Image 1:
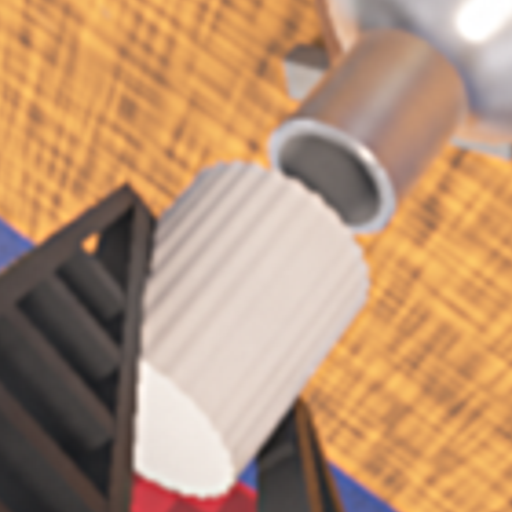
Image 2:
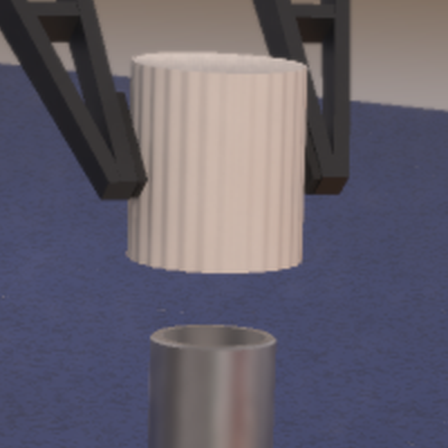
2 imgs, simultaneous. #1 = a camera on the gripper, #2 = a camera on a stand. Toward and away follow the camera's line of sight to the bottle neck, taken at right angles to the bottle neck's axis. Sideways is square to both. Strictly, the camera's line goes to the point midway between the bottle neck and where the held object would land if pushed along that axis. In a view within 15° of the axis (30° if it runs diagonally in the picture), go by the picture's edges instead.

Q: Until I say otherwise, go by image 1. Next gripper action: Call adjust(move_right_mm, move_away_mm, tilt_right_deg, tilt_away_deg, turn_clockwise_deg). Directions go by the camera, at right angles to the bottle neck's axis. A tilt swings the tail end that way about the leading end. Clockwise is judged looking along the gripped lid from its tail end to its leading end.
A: adjust(0.1, 0.0, 0, 0, 0)
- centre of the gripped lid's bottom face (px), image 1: (278, 242)
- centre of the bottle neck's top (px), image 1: (328, 180)
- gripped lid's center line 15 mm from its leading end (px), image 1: (208, 329)
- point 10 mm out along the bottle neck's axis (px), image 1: (286, 233)
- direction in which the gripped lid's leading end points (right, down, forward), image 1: [0.52, -0.66, 0.54]
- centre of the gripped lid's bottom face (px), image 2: (214, 258)
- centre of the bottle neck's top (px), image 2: (213, 336)
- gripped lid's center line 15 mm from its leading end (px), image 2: (217, 157)
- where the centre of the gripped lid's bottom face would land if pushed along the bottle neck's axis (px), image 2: (212, 336)
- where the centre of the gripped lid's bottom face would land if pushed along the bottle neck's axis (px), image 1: (328, 180)
